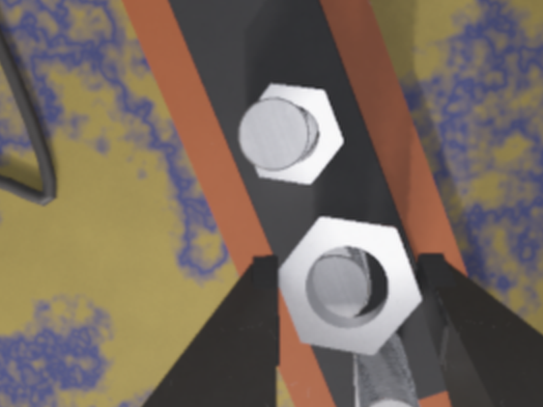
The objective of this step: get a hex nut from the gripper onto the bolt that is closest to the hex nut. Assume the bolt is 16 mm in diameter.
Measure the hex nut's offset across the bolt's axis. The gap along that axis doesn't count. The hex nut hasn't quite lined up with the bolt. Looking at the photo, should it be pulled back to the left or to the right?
It should be pulled back to the left.
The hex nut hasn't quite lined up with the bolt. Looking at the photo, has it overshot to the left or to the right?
It has overshot to the right.
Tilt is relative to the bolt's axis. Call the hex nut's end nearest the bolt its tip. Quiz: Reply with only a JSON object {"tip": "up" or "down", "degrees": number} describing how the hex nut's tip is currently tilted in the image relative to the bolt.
{"tip": "down", "degrees": 6}
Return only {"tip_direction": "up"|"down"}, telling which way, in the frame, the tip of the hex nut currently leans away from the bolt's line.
{"tip_direction": "down"}
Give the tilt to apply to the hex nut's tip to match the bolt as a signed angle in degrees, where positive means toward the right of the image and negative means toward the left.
-4°
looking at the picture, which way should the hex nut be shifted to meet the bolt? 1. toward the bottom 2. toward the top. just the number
1
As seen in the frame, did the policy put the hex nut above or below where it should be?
Above
